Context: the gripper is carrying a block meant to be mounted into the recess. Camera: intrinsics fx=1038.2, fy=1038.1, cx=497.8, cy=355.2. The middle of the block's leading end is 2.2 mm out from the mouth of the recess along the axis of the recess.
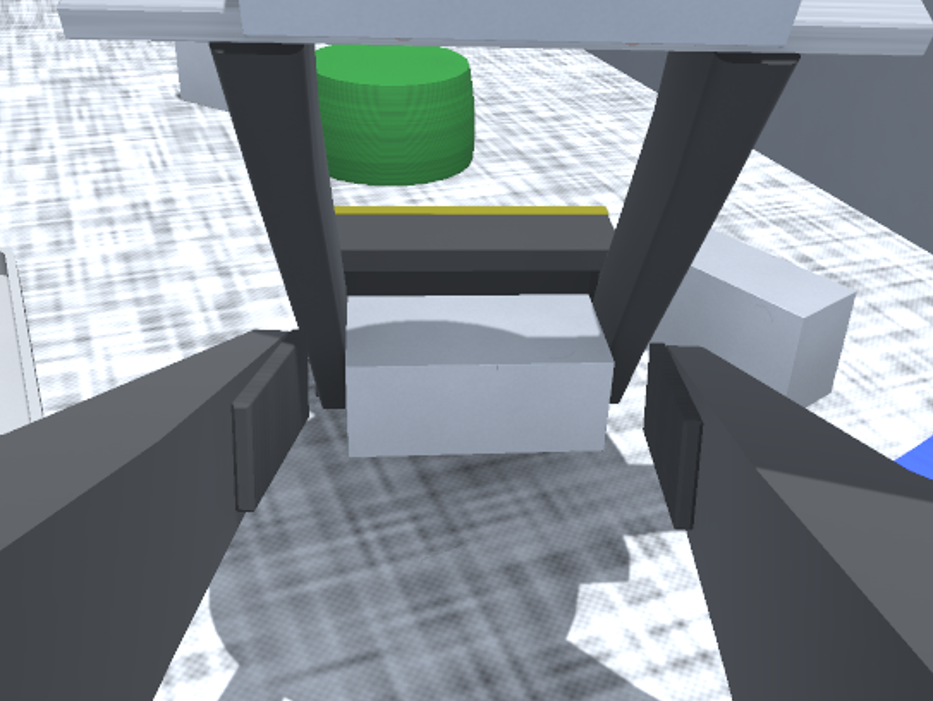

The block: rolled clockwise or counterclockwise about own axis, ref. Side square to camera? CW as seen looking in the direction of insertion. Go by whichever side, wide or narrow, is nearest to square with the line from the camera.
clockwise

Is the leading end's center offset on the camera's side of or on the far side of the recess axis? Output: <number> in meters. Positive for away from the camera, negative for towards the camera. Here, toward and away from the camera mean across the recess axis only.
+0.0023

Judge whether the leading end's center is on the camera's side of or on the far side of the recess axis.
far side

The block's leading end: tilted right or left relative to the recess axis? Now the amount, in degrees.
0°

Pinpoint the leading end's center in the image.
(468, 337)

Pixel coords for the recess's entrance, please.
(466, 325)

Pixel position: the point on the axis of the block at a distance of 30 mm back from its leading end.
(479, 407)

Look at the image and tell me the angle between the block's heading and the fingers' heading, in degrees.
68°

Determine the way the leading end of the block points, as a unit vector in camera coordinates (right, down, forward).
[-0.11, -0.52, 0.85]

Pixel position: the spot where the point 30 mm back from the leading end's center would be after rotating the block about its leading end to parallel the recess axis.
(478, 407)
